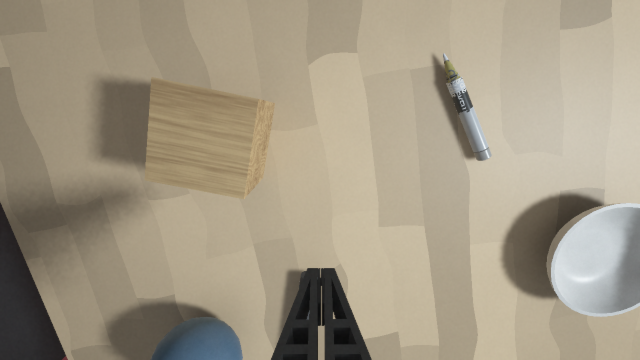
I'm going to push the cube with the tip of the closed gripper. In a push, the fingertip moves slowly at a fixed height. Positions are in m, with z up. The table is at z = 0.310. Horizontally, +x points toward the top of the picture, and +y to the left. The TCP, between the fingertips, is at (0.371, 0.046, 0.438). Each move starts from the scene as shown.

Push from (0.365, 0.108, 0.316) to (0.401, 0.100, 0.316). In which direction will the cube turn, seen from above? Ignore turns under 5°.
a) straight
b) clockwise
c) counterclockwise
c

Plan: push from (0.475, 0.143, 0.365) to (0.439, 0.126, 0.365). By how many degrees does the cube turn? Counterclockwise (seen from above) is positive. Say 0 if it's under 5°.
10

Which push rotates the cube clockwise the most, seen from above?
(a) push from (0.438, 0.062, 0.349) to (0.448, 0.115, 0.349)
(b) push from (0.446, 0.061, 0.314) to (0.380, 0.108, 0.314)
(b)
